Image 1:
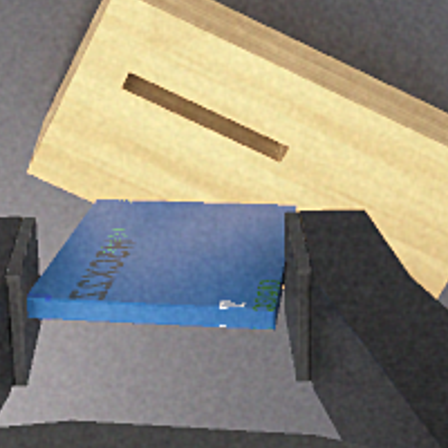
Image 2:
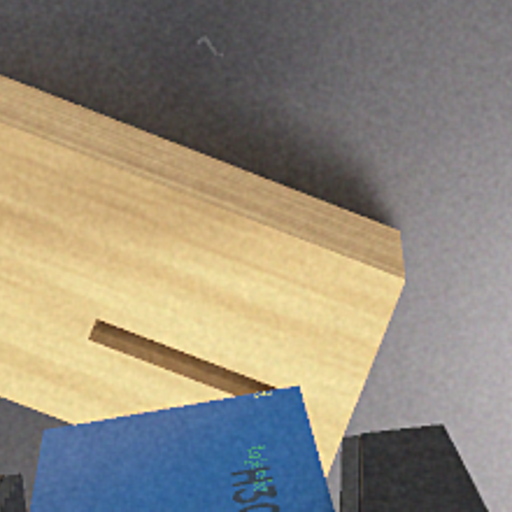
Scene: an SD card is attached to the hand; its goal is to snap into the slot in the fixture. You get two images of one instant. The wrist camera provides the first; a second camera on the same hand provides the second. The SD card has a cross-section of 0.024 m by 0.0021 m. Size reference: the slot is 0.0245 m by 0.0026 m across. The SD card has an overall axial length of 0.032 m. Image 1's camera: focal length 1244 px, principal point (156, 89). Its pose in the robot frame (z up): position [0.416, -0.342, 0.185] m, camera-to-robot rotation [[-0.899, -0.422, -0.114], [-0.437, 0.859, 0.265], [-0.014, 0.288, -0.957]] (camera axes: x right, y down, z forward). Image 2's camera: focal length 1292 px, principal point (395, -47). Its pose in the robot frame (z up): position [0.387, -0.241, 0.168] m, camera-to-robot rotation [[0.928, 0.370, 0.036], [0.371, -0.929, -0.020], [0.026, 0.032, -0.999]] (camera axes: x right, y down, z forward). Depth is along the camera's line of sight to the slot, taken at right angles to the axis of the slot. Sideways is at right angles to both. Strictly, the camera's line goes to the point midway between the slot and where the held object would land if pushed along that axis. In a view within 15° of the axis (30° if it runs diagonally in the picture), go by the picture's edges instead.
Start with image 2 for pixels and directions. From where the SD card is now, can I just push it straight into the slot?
No. Swing the SD card's rear end 10 deg left, pivoting on its leading end. Twist it 28 deg clockwise, as seen from its rear end. Shift the SD card 4.1 mm away from the camera. Then slide it straight in.
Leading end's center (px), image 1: (196, 209)
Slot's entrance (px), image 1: (205, 117)
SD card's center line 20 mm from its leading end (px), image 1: (168, 269)
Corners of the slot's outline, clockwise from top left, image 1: (129, 71), (289, 147), (280, 163), (120, 88)
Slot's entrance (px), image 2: (193, 367)
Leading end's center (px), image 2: (175, 416)
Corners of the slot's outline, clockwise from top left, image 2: (96, 318), (298, 396), (289, 417), (88, 339)
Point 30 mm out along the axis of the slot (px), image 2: (149, 484)
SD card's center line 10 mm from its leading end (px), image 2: (177, 467)
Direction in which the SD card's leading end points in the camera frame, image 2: [-0.19, -0.09, 0.98]
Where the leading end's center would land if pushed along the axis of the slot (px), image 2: (205, 334)
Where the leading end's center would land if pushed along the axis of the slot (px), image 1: (193, 143)
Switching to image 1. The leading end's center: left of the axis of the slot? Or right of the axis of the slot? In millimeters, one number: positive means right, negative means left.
-1.9
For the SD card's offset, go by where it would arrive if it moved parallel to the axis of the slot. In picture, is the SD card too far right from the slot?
No
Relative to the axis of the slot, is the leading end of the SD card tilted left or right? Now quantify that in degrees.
9 deg right
